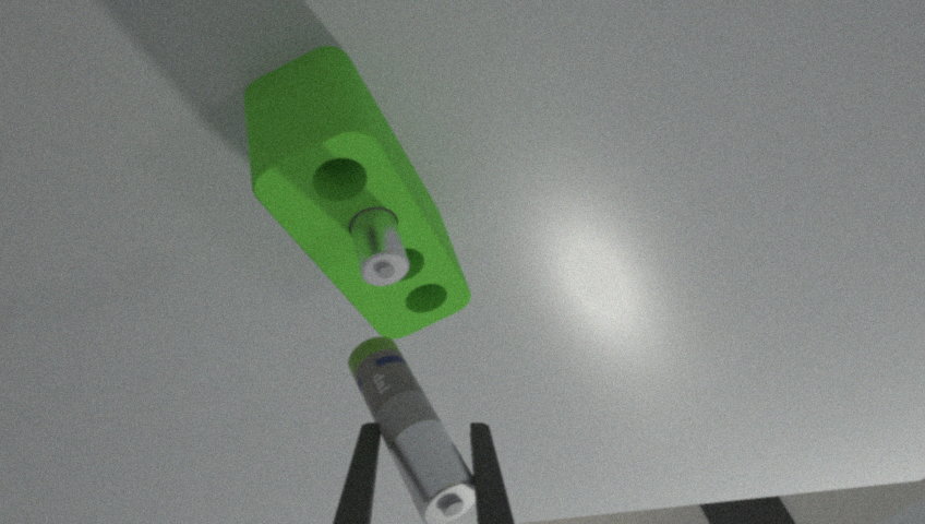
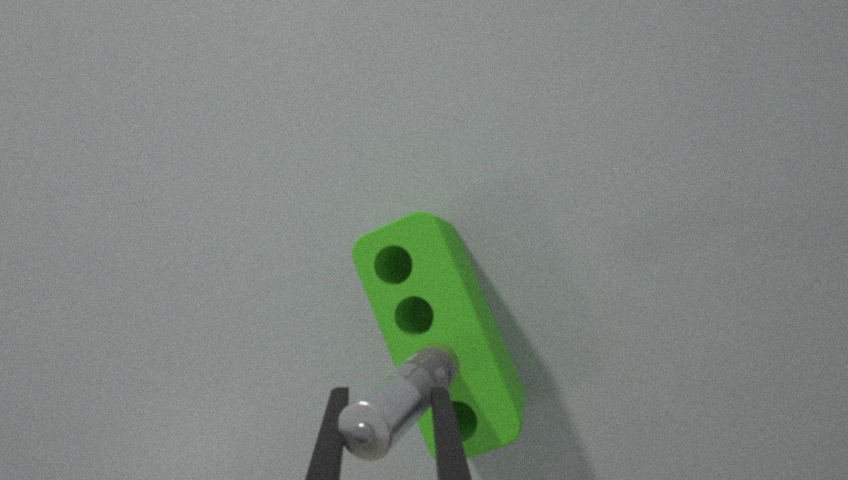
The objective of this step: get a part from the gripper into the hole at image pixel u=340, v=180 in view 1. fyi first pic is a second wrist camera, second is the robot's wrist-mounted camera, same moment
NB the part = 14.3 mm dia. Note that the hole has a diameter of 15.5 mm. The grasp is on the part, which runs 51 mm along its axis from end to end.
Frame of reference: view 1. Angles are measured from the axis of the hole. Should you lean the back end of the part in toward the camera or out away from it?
away
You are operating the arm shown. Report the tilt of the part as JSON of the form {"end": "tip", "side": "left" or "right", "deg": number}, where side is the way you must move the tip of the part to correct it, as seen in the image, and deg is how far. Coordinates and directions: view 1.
{"end": "tip", "side": "right", "deg": 11}
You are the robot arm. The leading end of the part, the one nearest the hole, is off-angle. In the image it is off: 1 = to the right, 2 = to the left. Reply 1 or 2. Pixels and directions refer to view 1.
2
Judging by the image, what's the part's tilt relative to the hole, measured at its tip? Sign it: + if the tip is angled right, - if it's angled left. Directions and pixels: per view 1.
-11°
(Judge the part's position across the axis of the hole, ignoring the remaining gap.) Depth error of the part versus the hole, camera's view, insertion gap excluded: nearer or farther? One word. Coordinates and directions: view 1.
farther
